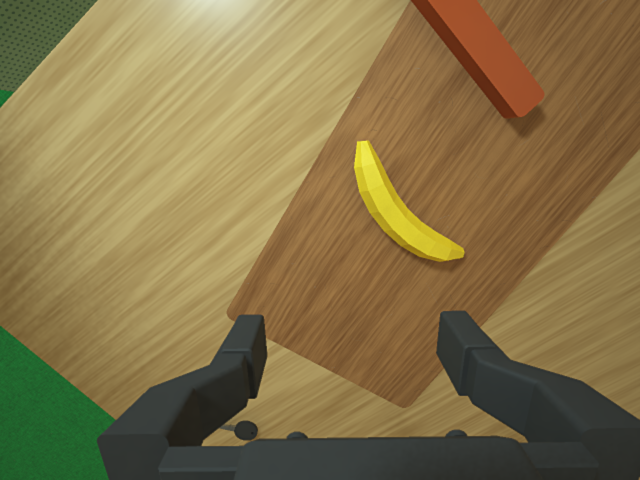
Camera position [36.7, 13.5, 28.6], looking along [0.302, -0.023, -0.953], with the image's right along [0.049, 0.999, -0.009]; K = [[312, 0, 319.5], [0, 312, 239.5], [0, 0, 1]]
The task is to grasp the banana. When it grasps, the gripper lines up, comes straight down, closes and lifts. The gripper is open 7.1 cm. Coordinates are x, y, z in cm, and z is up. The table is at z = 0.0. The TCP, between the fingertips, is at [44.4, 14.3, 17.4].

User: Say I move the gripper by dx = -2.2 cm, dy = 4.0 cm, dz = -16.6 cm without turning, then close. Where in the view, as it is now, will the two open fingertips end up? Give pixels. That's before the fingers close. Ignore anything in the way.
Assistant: [340, 203] and [419, 201]

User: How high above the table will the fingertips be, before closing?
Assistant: 0.8 cm

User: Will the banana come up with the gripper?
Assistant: Yes.

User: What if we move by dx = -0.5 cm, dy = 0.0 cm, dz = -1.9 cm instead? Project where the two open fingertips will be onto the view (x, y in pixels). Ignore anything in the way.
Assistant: [271, 302] and [423, 299]

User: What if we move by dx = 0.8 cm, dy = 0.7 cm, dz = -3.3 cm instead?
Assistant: [291, 312] and [428, 309]

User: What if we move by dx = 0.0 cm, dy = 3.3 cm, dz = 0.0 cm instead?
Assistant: [346, 333] and [519, 330]

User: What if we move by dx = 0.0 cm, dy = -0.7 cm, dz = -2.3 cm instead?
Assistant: [260, 308] and [406, 305]

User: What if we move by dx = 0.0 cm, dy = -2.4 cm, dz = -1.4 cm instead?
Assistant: [218, 320] and [373, 317]

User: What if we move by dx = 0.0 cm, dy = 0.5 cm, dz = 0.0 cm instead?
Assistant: [277, 335] and [449, 332]

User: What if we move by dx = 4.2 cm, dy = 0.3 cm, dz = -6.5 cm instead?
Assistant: [294, 331] and [403, 329]

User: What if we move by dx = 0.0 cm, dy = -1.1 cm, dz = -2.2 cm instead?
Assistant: [252, 309] and [399, 306]
